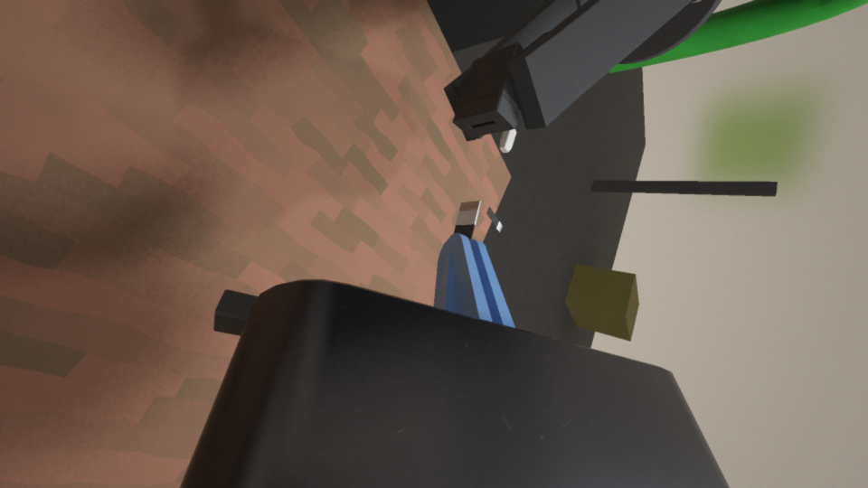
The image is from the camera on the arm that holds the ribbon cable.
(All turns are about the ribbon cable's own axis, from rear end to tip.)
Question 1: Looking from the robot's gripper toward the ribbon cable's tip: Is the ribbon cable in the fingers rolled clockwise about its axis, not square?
Yes
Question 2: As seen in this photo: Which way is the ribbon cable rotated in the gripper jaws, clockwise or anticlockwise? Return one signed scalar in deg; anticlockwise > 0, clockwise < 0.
-24
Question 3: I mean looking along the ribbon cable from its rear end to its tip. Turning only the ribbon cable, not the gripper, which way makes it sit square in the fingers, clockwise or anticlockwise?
Anticlockwise
